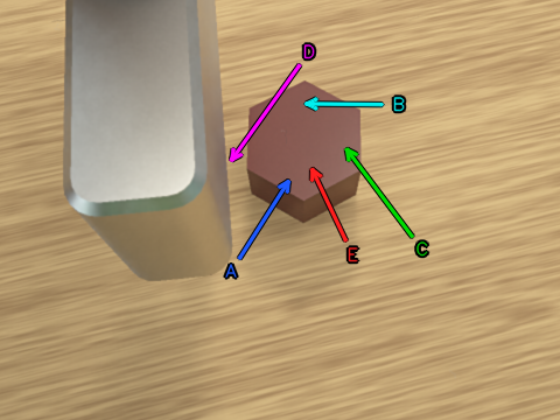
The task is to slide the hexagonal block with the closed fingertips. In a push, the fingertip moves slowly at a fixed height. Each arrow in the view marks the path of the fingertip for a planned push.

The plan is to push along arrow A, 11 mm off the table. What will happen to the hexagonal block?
It slides along with almost no turn.

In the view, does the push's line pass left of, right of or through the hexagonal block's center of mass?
Through it

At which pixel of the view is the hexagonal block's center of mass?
(304, 152)

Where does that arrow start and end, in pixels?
From (239, 257) to (288, 181)
